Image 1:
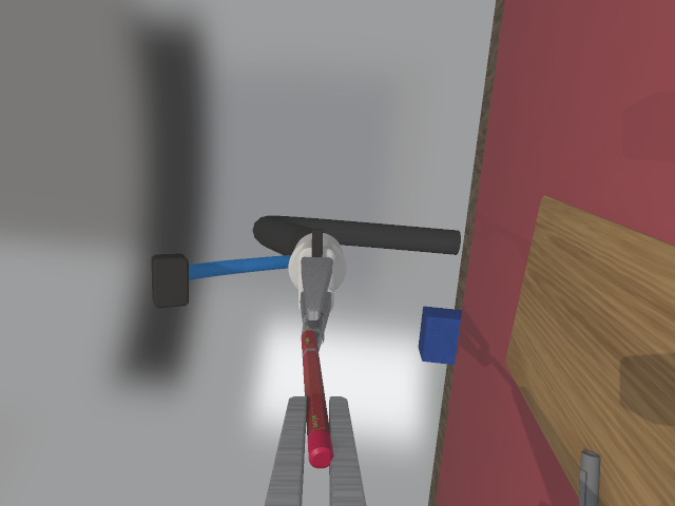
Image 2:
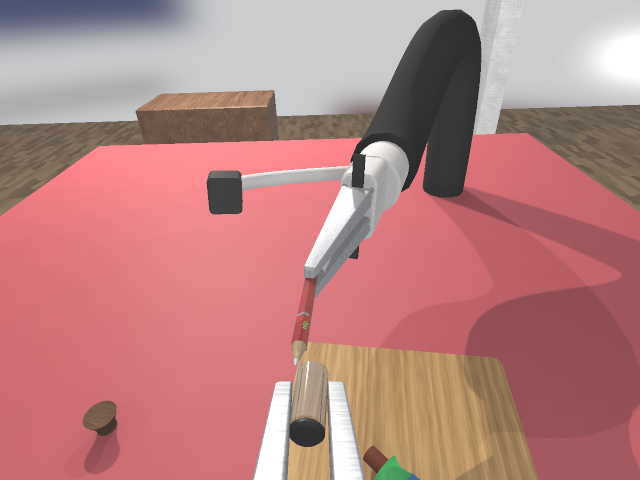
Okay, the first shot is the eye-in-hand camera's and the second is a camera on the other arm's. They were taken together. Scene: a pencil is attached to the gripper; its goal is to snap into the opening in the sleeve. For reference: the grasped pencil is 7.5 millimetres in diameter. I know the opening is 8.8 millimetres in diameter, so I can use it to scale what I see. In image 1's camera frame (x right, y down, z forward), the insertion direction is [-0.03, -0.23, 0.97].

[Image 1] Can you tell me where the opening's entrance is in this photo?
(312, 338)

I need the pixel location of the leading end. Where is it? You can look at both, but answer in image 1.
(307, 326)

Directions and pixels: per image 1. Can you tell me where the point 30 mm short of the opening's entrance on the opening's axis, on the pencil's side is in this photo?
(310, 367)

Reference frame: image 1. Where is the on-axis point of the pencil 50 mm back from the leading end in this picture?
(312, 377)

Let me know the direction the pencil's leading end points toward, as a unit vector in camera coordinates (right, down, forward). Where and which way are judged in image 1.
[-0.11, -0.23, 0.97]

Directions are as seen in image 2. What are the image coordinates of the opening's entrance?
(312, 372)

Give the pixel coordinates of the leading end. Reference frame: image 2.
(295, 365)

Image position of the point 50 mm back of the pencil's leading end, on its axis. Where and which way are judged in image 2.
(307, 299)

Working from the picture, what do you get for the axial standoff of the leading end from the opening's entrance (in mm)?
0.2 mm

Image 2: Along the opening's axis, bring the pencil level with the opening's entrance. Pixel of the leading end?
(295, 366)

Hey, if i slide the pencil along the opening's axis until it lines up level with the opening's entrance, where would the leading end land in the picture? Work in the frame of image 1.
(307, 326)

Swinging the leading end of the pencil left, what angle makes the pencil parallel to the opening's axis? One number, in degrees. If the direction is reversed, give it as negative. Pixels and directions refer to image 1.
-5

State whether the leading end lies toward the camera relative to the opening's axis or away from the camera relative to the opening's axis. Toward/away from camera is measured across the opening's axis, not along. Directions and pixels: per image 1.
Toward

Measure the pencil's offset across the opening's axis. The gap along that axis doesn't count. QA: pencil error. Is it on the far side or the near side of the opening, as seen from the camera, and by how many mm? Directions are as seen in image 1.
Near side, 6.7 mm

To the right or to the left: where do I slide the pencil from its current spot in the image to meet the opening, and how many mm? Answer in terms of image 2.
To the right, 7.1 mm

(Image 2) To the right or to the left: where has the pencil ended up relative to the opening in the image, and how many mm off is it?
To the left, 7.1 mm

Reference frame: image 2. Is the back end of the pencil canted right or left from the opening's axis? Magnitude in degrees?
Right, 1°

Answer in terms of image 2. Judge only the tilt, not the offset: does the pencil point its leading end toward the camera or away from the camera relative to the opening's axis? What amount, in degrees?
Toward, 5°
